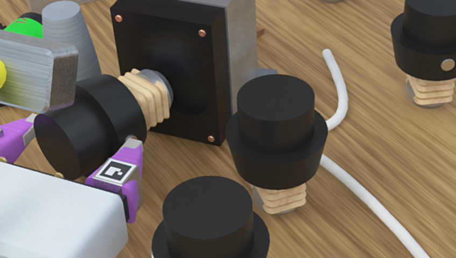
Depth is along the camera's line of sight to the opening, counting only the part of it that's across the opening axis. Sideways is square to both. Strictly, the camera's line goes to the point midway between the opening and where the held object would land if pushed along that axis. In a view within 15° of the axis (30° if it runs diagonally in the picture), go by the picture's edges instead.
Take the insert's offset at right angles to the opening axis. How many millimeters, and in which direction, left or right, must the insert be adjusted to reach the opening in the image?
14 mm, right
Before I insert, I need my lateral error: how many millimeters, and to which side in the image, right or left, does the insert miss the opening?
14 mm, left
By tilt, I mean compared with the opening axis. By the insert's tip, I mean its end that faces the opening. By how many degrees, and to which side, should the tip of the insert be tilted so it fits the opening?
19° to the left
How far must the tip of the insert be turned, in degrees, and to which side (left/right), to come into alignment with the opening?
19 degrees, left
